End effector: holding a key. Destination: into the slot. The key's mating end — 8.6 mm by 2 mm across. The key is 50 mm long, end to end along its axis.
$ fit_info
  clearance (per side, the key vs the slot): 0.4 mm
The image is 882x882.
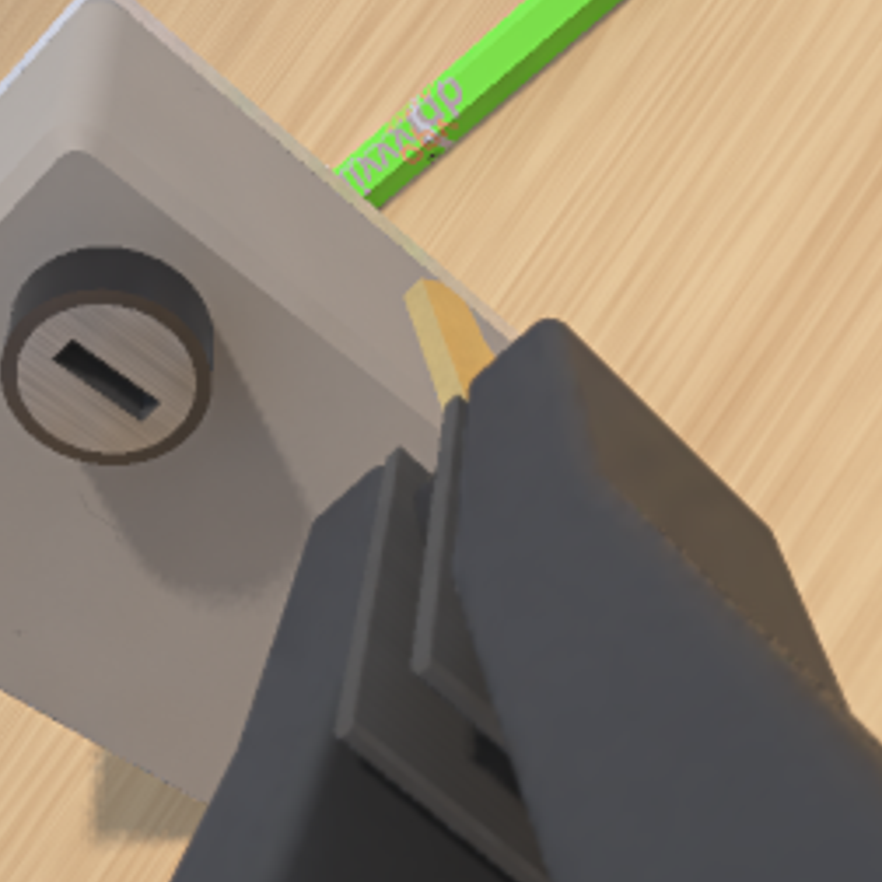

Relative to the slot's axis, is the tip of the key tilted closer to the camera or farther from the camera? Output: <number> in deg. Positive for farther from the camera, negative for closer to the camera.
-1
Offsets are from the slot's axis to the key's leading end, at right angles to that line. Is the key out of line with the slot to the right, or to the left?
right
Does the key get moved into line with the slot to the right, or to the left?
left
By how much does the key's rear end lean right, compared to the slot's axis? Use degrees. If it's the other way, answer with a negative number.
6
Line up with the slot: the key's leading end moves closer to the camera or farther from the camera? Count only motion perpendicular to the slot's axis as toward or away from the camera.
Farther
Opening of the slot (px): [107, 380]
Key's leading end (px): [444, 299]
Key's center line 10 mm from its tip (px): [469, 365]
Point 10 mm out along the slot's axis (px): [98, 446]
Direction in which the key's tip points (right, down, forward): [-0.24, -0.61, 0.76]
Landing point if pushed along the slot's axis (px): [436, 262]
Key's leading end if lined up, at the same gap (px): [102, 422]
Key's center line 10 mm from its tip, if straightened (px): [456, 364]
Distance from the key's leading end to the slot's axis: 30 mm
